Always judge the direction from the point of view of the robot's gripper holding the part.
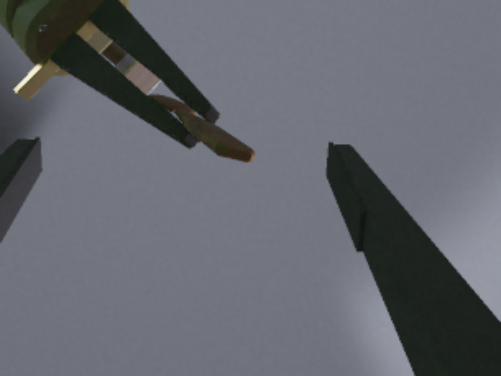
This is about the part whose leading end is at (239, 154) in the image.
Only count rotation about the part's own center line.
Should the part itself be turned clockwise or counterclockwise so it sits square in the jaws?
Counterclockwise

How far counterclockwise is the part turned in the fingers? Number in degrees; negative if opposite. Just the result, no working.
-26.4
